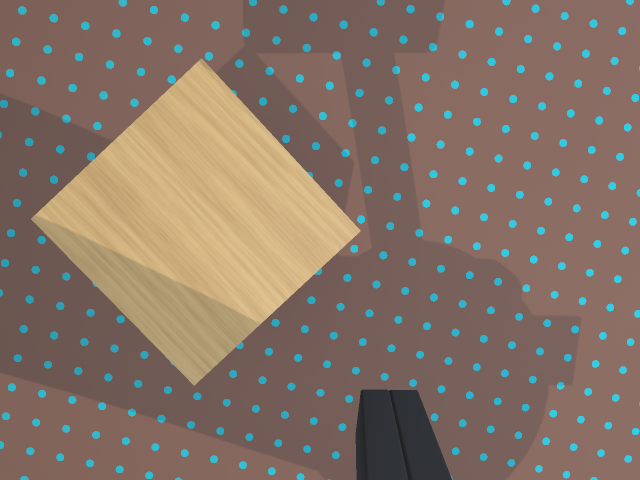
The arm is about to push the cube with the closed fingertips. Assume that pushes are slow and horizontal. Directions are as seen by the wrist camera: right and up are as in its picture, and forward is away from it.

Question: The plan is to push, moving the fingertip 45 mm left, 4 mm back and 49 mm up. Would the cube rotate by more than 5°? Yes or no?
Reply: No

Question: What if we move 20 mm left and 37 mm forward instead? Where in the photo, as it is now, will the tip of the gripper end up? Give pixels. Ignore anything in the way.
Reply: (311, 364)
